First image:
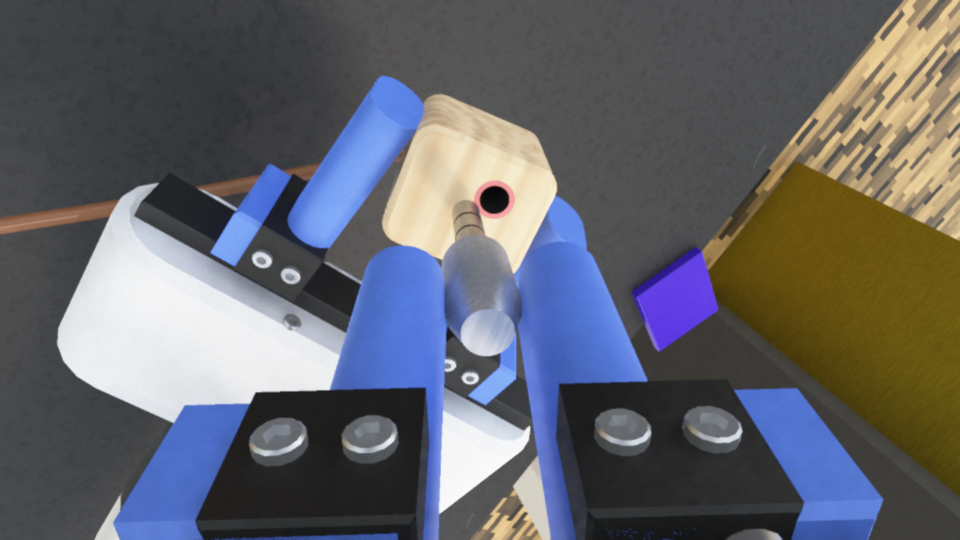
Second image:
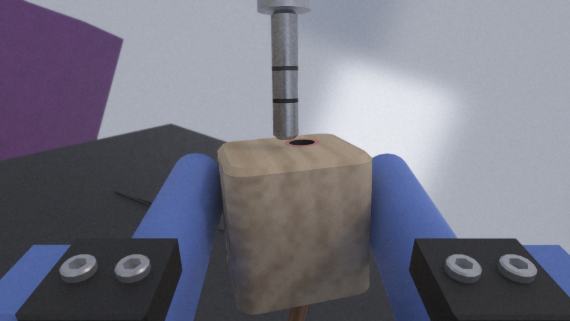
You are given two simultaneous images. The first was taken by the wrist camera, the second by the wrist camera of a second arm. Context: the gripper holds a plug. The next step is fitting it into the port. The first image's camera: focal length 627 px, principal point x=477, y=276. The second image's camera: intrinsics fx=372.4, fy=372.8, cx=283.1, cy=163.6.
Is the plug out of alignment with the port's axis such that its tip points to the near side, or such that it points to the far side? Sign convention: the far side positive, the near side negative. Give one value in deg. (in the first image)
1
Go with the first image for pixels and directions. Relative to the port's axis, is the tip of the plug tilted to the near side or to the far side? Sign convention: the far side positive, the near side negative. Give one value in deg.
1
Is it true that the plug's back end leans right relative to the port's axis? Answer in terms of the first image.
Yes
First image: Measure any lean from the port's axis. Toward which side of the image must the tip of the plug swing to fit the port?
Right
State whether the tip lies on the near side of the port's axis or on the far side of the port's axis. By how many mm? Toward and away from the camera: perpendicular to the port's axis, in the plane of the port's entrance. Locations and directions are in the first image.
1 mm to the far side
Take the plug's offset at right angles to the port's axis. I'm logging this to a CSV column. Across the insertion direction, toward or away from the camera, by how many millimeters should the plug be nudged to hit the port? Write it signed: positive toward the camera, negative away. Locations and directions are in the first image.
1
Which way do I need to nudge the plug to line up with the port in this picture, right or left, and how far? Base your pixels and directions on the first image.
Right, 7 mm
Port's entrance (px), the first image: x=494, y=199
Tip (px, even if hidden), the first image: x=465, y=211
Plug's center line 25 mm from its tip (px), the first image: x=473, y=255
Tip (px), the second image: x=285, y=138
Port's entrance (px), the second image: x=301, y=142
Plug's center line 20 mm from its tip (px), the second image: x=284, y=55
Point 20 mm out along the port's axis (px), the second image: x=299, y=65
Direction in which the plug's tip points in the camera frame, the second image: [0.01, 0.97, 0.22]
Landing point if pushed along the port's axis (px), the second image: x=286, y=148
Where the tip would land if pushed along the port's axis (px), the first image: x=465, y=207
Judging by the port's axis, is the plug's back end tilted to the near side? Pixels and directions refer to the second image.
No
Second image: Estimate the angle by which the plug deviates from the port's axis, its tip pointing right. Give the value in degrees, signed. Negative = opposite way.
-1
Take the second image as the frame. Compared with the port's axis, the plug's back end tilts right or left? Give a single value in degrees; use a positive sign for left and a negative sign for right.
-1
